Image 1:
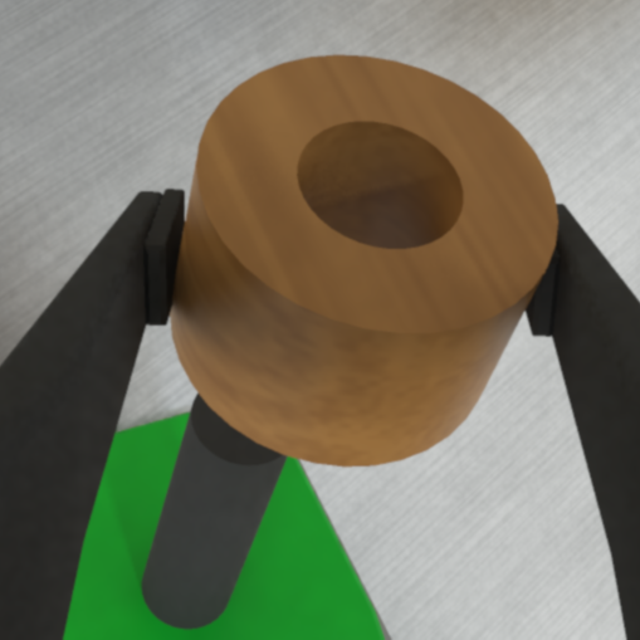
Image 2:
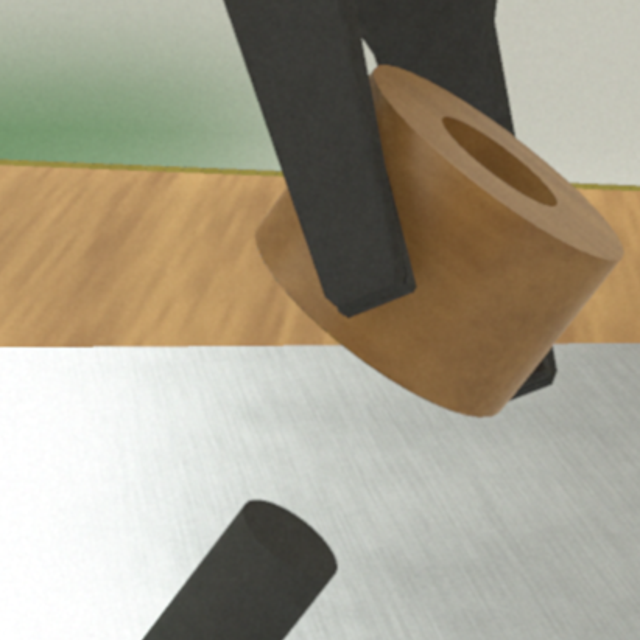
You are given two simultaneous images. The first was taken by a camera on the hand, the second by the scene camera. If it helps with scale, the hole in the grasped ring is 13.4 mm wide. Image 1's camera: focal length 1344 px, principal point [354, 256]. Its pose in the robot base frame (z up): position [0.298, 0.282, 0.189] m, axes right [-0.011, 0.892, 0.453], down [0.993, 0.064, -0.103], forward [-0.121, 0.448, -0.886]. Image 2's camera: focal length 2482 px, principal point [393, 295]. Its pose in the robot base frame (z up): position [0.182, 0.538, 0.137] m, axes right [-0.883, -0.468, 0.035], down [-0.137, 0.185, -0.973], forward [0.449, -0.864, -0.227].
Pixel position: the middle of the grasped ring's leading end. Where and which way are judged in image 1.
[332, 326]

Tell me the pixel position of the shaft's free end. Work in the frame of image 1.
[244, 418]

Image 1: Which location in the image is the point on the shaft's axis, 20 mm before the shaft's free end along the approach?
[284, 302]

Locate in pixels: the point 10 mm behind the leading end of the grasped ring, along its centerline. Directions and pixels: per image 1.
[356, 256]

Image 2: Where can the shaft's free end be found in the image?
[290, 538]

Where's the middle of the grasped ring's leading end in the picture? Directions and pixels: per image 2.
[378, 319]

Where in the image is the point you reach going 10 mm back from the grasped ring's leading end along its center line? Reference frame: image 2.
[440, 238]

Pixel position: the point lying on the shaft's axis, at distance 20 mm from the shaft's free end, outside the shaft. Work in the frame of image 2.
[408, 386]

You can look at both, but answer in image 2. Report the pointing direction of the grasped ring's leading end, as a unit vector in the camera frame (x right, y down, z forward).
[-0.59, 0.77, 0.26]

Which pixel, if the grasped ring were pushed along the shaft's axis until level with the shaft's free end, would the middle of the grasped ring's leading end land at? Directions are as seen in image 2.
[238, 502]

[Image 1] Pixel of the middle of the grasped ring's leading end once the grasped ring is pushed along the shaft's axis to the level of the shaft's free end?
[277, 464]

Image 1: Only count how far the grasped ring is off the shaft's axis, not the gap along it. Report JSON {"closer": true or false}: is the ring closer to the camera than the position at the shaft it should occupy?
{"closer": true}

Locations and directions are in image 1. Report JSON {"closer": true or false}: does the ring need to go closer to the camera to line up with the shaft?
{"closer": false}

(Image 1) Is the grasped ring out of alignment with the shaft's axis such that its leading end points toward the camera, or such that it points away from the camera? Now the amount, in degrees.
2 degrees away

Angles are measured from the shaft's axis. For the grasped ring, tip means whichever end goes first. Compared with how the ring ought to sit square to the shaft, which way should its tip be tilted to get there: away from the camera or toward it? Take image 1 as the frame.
Toward it

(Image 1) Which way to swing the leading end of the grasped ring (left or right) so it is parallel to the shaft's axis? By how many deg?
2 degrees left

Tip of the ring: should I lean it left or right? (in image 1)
Left.
